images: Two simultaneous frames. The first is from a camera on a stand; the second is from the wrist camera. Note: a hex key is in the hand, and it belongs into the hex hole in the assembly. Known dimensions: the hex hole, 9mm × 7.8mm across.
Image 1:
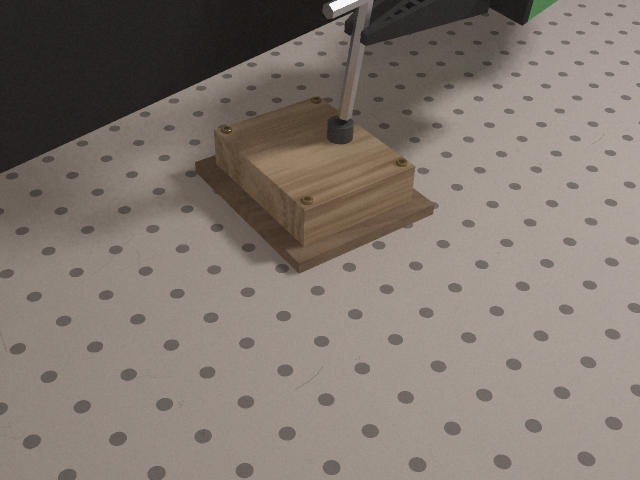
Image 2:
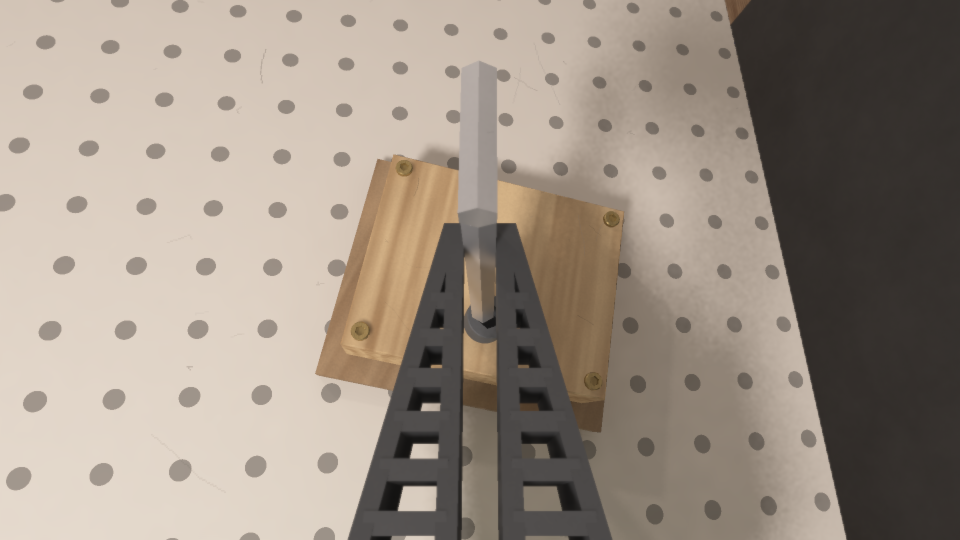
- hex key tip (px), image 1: [344, 116]
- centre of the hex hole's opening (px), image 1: [340, 121]
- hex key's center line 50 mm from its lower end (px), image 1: [357, 42]
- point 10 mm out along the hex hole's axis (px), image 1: [341, 106]
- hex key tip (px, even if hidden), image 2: [482, 311]
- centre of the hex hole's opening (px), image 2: [489, 316]
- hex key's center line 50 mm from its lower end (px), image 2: [480, 256]
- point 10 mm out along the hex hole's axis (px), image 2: [495, 309]
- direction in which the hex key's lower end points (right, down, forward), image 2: [0.02, 0.34, 0.94]
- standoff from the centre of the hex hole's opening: 4.7 mm
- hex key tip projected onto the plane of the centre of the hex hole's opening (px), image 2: [480, 314]
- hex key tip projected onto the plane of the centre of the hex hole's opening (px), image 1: [344, 123]
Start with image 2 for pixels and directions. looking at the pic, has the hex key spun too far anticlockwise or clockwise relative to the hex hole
anticlockwise
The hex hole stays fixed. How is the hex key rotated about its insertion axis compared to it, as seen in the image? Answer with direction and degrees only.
counterclockwise 10.1 degrees
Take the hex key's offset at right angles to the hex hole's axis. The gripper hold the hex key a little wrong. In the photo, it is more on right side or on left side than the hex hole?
Left side
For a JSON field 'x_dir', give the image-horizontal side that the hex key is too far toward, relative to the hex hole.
left
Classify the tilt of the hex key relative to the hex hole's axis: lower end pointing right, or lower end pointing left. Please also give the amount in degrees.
right, 10.0°
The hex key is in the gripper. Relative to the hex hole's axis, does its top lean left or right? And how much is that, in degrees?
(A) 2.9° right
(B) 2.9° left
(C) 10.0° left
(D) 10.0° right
C
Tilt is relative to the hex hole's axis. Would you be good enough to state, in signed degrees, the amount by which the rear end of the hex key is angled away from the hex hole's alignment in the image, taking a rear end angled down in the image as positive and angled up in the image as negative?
-2.4°
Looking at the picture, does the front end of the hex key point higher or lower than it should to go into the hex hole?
lower
